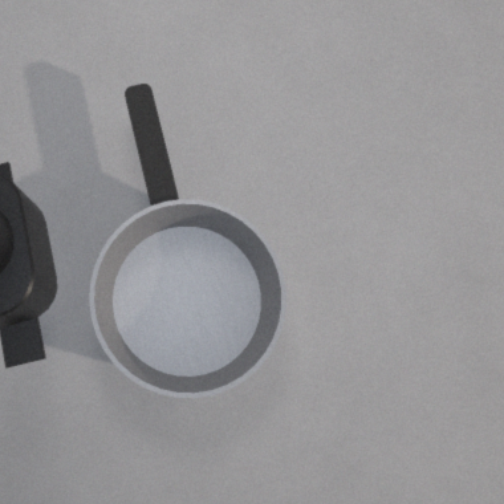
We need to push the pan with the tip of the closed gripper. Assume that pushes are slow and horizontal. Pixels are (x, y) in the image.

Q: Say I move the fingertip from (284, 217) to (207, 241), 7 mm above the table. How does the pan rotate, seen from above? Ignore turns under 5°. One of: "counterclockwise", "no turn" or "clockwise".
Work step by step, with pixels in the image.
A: In the image, it goes mostly left.
The center of mass is at (185, 289).
The push's line passes above the center of mass.
Pushing left, above the center of mass, turns it counterclockwise.
Answer: counterclockwise
